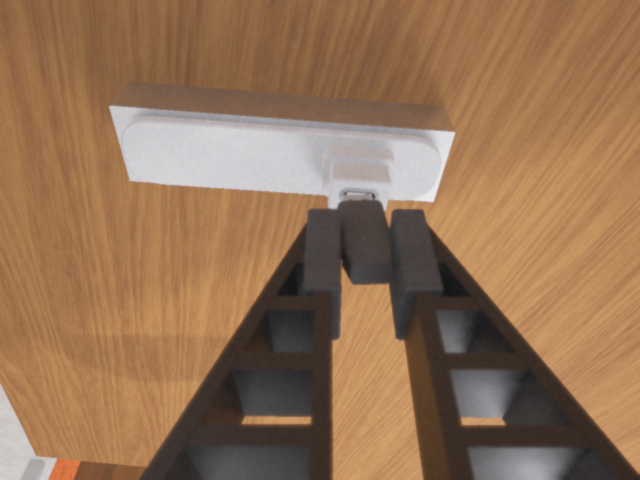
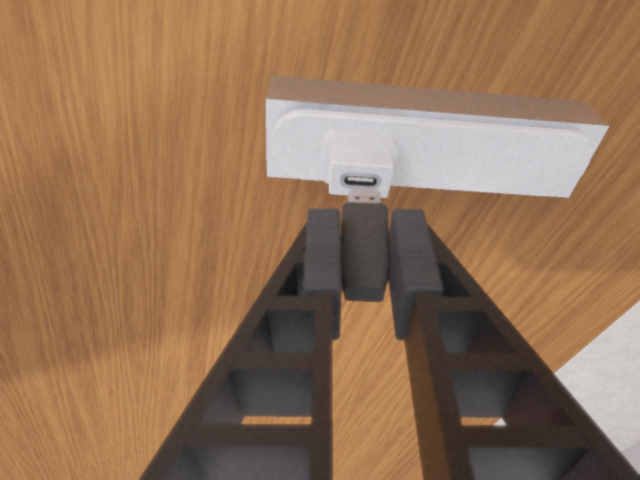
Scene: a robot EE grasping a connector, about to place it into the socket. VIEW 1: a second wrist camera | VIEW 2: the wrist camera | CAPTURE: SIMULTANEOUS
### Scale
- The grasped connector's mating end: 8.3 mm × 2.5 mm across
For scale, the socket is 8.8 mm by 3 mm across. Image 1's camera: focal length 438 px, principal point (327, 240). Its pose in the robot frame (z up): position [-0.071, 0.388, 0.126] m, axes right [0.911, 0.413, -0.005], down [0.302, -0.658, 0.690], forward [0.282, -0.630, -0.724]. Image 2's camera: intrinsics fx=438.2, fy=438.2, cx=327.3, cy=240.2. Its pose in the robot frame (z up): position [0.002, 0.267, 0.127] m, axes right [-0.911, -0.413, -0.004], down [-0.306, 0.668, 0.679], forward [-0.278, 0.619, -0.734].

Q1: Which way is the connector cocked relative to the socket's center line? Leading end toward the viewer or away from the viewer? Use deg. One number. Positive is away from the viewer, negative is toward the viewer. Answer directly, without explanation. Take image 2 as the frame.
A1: -8
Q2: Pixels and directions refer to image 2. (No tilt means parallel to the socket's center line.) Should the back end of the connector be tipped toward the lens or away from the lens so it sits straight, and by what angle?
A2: Toward the lens, 8°
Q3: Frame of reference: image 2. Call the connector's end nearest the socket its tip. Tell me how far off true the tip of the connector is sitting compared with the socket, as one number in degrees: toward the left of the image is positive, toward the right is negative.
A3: -4°
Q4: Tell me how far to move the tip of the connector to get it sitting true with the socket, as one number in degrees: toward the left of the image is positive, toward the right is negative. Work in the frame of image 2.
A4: 4°
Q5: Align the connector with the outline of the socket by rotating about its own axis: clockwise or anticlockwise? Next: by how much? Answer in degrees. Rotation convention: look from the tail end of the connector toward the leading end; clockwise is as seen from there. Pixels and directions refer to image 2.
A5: clockwise, 5 degrees
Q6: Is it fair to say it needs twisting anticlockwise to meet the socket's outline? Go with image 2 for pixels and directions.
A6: No
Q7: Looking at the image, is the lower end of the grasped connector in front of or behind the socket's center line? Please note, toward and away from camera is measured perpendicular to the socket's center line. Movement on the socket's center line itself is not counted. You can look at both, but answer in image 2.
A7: behind
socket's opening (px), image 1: (359, 196)
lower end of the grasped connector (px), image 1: (356, 198)
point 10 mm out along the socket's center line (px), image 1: (361, 220)
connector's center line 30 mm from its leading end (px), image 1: (370, 270)
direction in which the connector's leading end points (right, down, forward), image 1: [-0.04, -0.58, 0.81]
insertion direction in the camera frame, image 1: [0.01, -0.69, 0.72]
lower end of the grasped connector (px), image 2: (364, 192)
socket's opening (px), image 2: (360, 181)
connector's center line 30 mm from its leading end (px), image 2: (364, 290)
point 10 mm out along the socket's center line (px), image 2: (362, 204)
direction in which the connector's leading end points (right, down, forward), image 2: [0.05, -0.78, 0.63]
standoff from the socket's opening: 2.8 mm
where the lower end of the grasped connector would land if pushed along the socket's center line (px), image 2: (363, 186)
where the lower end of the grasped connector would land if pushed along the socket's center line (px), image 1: (356, 191)
